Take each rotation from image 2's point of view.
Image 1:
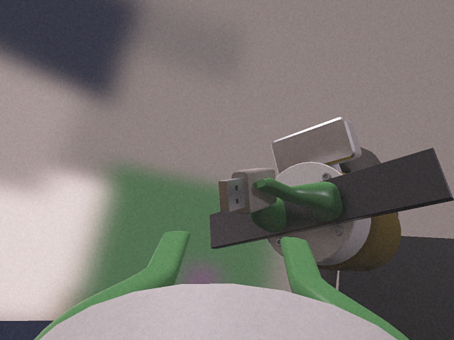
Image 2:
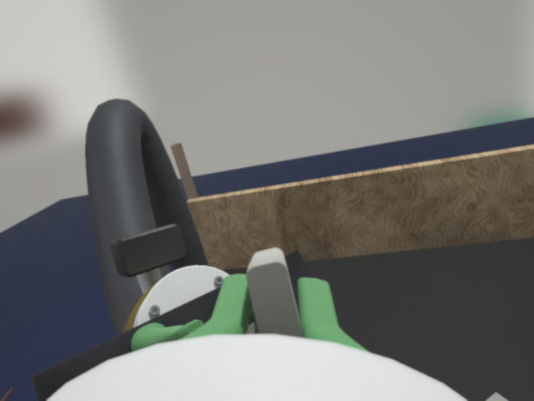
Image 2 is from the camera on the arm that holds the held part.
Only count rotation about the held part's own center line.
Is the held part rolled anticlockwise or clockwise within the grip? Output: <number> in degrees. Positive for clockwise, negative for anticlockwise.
-16

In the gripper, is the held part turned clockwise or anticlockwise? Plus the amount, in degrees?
16 degrees anticlockwise

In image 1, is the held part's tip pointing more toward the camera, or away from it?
Toward
